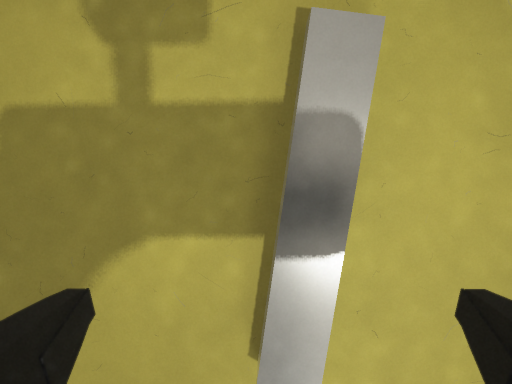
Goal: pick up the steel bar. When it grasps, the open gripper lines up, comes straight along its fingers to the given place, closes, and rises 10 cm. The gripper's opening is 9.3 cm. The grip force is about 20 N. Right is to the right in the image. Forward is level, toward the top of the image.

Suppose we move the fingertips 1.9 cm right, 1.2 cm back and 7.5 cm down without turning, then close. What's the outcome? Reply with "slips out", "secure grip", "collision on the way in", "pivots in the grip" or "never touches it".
never touches it
